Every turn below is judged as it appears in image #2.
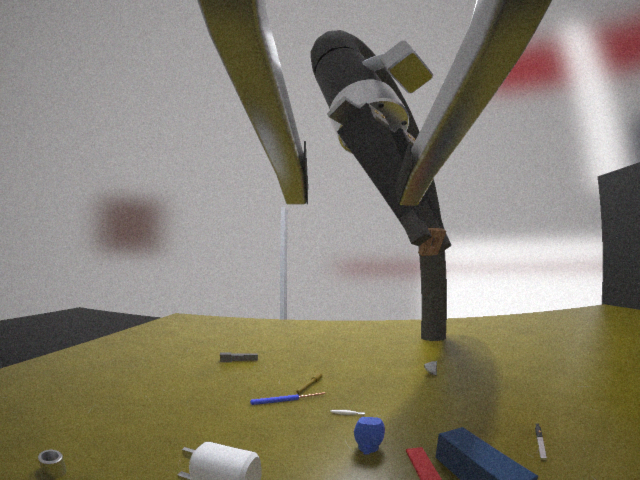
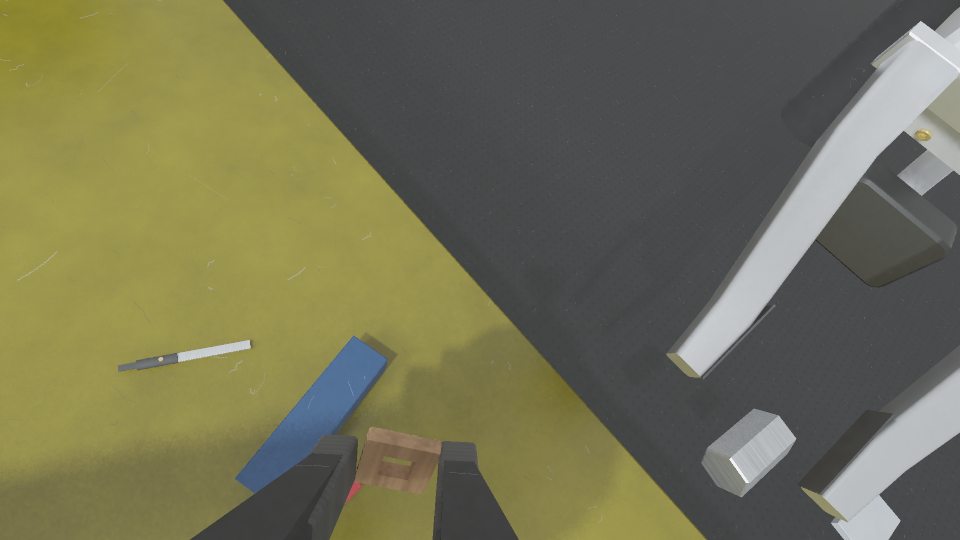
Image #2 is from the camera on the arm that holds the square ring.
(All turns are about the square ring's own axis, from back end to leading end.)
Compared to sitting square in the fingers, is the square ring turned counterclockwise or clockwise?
clockwise
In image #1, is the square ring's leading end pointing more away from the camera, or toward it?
toward
